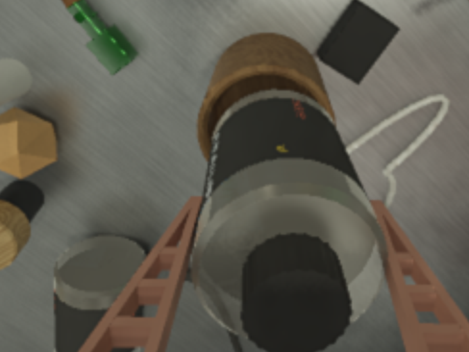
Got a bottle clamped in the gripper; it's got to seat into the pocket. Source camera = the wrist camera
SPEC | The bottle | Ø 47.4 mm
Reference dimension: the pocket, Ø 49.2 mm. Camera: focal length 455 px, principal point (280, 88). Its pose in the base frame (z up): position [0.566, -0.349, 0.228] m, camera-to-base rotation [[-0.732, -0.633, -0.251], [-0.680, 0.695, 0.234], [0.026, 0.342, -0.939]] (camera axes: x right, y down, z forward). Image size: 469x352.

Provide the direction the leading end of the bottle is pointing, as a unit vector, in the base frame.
[0.02, 0.04, -1.00]
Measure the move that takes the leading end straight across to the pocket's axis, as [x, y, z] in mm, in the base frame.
[0.7, 4.3, 0.0]
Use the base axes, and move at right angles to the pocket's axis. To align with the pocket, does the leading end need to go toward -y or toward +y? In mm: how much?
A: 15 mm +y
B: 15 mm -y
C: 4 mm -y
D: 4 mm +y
D
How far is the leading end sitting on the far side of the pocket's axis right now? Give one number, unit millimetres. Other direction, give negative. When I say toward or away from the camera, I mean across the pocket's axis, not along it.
-3
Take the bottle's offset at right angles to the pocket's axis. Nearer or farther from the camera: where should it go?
farther
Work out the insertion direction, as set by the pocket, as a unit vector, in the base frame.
[0.00, 0.00, -1.00]
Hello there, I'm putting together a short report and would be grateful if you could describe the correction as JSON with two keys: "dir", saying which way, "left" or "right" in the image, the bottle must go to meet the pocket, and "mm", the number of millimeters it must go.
{"dir": "left", "mm": 3}
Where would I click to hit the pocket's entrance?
(266, 131)
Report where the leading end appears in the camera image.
(275, 147)
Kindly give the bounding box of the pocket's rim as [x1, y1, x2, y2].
[207, 76, 325, 183]
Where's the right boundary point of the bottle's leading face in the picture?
(333, 145)
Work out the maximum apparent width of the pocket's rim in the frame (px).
118
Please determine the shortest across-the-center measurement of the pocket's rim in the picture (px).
107
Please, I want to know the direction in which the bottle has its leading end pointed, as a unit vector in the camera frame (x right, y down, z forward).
[-0.07, -0.33, 0.94]
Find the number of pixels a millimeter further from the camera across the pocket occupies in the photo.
2.2
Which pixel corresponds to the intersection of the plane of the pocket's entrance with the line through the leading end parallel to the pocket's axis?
(274, 125)
